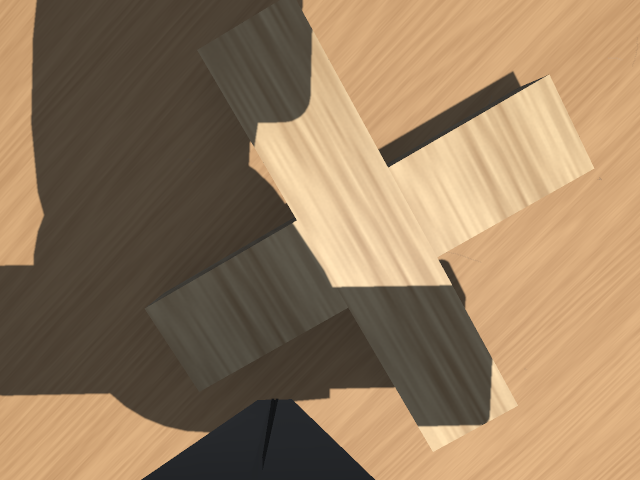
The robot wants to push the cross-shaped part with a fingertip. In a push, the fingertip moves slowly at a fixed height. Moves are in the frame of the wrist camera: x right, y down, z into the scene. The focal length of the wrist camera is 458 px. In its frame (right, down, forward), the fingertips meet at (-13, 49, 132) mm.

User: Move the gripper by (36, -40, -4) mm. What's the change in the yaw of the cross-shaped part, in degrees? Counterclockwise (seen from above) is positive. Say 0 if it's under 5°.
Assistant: 18
